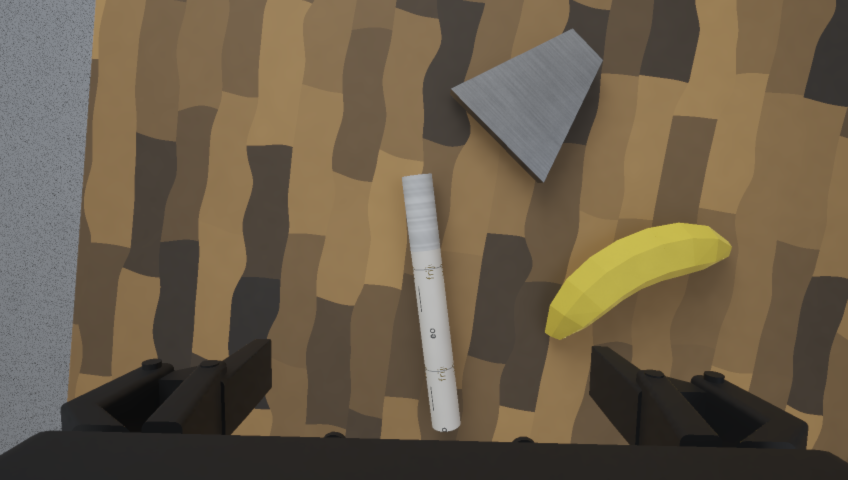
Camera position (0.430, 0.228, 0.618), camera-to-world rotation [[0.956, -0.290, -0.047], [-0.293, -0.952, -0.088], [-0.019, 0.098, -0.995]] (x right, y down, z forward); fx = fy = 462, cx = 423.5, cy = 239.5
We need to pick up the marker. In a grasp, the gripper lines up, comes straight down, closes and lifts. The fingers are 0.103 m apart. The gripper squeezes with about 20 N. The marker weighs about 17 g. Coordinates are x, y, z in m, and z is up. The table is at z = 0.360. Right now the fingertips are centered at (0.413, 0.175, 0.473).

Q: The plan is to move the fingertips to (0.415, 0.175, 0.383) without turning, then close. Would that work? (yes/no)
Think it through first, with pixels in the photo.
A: Open fingertips: (336, 300) and (535, 304)
Their height above the table: 0.023 m
Way in: clear.
Between the pads: nothing. They close 0.007 m short of it.
Answer: no

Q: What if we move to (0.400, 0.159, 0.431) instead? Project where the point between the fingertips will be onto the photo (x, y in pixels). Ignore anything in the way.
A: (411, 374)

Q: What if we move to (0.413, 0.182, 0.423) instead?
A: (426, 309)

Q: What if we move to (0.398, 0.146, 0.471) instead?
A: (413, 459)

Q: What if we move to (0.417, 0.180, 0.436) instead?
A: (436, 318)
